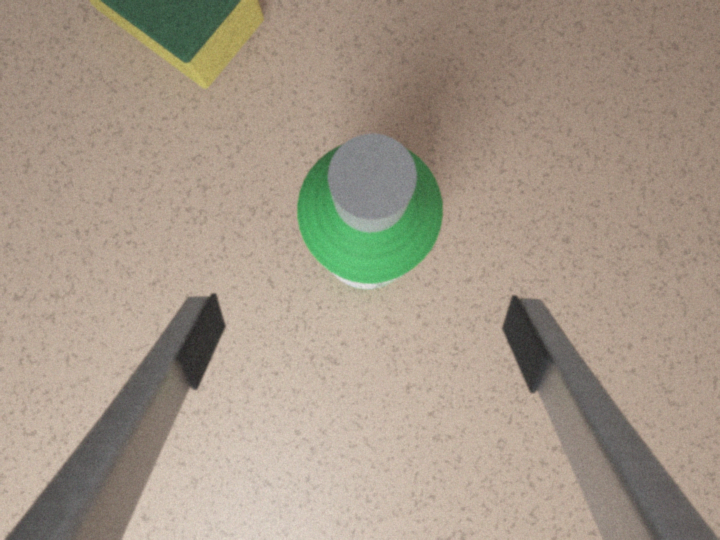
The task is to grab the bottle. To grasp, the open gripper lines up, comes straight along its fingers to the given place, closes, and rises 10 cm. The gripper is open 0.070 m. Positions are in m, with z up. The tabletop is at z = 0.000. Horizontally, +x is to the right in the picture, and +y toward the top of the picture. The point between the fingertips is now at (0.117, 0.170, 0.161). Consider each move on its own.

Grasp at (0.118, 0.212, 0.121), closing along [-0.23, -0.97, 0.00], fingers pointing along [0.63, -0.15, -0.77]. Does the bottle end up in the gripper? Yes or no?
Yes

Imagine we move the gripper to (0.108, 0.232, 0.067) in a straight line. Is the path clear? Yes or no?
No

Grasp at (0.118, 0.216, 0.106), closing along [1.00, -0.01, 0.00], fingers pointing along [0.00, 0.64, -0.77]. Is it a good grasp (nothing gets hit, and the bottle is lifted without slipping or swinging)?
Yes
